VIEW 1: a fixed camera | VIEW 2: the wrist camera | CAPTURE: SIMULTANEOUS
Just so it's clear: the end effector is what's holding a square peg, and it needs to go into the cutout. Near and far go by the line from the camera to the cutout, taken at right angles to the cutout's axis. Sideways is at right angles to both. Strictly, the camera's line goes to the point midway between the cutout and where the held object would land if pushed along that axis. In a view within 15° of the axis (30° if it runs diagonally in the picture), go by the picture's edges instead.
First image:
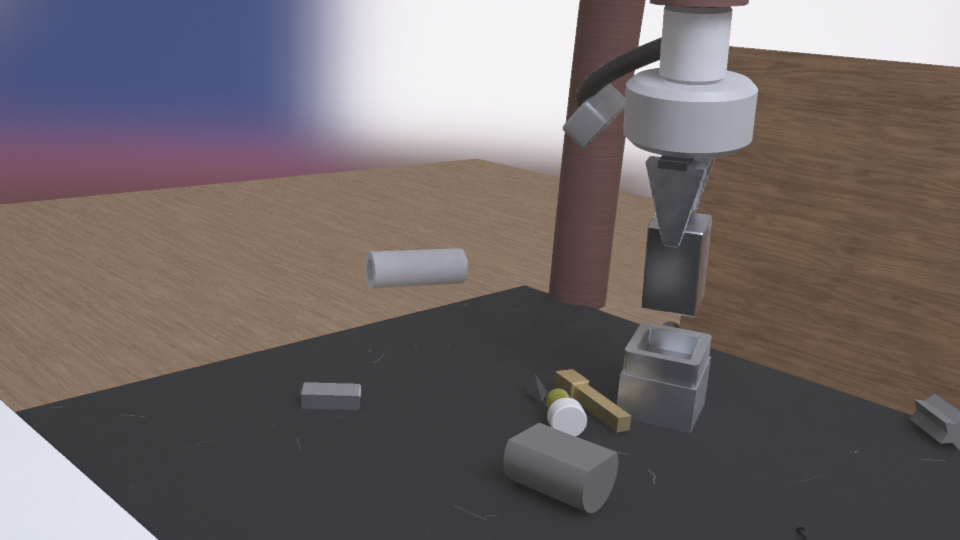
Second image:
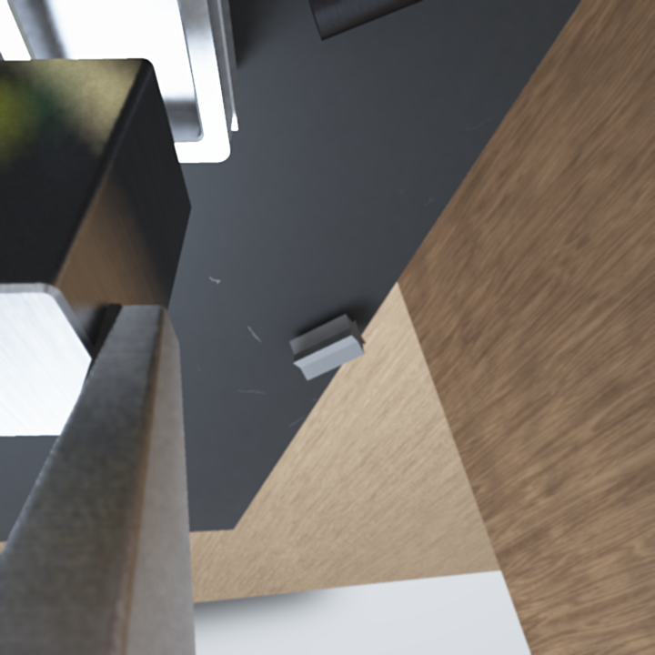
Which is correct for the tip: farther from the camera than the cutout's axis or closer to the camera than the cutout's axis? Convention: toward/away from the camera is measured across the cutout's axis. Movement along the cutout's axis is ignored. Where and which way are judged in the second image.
closer
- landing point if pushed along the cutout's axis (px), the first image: [668, 341]
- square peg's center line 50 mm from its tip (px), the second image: [10, 312]
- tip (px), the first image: [673, 301]
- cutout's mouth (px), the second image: [115, 75]
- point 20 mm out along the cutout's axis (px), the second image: [99, 115]
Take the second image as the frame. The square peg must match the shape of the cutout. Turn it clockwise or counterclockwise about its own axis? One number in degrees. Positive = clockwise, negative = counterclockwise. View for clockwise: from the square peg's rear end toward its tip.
1
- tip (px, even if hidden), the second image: [91, 143]
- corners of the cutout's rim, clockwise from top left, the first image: [649, 326], [700, 336], [689, 359], [636, 348]
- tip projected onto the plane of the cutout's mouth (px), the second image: [119, 73]
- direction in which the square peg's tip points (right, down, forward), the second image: [-0.01, -0.78, 0.63]
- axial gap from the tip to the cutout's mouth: 33 mm
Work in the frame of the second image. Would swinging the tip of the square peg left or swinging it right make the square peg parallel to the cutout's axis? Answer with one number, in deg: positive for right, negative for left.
-2
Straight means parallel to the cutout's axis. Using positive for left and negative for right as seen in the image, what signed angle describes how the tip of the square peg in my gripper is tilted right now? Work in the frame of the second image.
-2°
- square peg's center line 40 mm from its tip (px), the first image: [677, 250]
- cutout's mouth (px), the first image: [668, 342]
